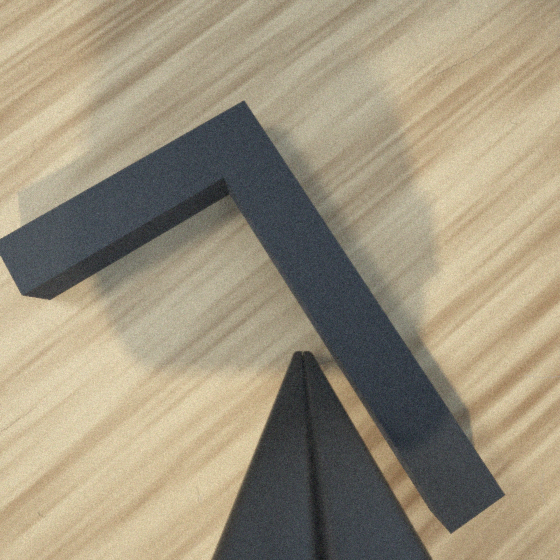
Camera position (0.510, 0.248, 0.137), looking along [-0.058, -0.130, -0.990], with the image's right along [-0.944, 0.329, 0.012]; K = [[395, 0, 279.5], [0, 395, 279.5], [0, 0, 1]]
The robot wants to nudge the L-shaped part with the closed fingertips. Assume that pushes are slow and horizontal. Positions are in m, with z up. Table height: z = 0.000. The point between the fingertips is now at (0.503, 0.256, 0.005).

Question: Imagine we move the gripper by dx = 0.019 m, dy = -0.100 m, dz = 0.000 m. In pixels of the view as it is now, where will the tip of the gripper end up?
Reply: (159, 106)

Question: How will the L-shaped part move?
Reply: It slides along with almost no turn.
